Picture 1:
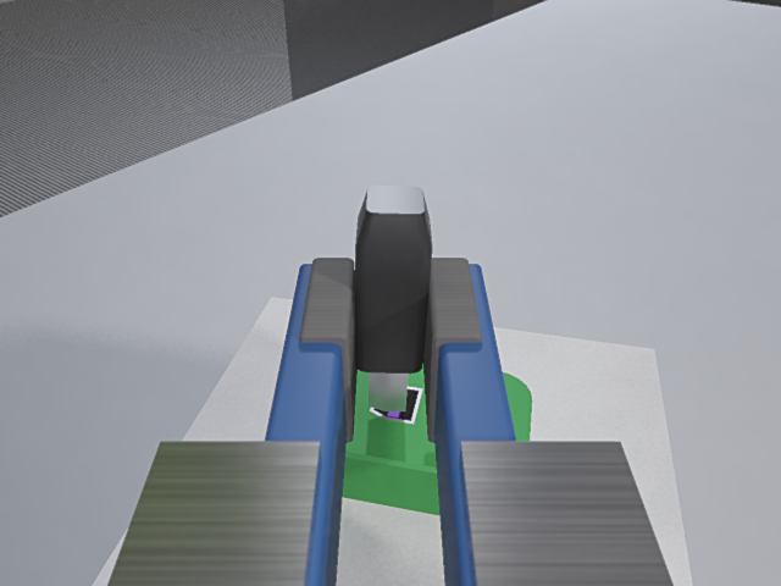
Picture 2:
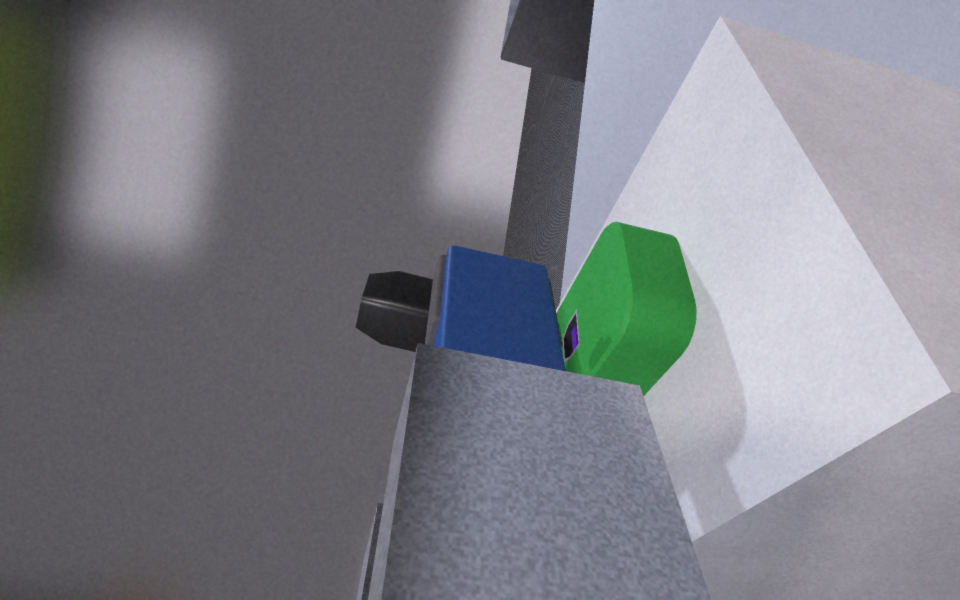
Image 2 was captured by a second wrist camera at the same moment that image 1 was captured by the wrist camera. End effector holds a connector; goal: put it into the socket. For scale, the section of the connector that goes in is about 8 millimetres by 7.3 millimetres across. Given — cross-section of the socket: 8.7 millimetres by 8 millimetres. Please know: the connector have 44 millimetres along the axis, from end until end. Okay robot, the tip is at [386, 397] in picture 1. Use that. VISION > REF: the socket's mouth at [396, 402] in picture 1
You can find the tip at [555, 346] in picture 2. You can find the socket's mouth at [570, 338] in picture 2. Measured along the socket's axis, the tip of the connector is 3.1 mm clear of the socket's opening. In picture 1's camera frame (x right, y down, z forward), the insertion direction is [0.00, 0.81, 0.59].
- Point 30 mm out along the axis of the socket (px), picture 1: [396, 282]
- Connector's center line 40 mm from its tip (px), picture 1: [394, 220]
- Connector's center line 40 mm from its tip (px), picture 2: [380, 304]
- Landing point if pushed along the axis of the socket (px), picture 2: [568, 349]
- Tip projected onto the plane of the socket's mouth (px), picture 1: [386, 408]

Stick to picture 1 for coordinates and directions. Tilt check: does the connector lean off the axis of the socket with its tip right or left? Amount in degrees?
Left, 2 deg

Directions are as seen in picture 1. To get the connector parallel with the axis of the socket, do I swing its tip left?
No

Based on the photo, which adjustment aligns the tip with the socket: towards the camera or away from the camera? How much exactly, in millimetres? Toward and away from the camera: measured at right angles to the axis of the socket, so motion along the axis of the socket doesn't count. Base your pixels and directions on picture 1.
Away, 1.7 mm

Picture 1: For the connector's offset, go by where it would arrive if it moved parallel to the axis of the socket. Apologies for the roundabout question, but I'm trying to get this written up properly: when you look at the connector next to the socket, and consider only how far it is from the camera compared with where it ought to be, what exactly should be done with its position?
Move it farther from the camera

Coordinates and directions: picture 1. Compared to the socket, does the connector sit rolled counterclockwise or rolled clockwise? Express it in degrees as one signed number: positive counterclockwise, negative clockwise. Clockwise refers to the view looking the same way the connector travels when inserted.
+13

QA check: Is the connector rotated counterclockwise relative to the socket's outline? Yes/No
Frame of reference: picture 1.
Yes

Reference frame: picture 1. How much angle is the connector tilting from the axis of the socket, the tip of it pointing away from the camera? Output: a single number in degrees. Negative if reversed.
-1

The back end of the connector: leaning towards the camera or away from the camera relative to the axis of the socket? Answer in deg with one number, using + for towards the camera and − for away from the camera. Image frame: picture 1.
-1

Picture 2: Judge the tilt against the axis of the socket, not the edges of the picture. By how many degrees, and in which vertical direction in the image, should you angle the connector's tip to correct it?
2° up
